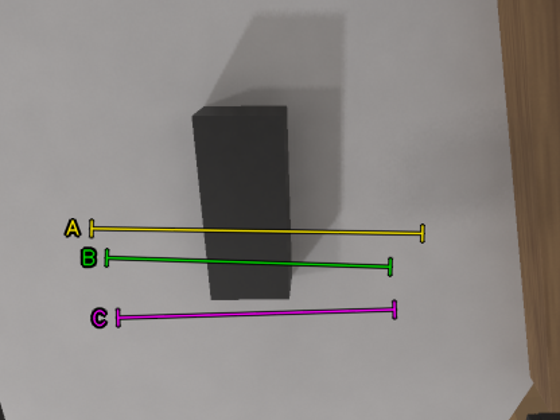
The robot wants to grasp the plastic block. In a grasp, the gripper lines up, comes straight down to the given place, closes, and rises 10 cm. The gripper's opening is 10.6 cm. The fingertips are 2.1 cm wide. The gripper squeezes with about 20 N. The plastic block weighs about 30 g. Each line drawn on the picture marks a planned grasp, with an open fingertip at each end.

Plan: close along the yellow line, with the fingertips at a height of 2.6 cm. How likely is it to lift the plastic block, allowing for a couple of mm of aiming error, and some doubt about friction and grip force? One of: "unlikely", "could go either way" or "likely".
unlikely
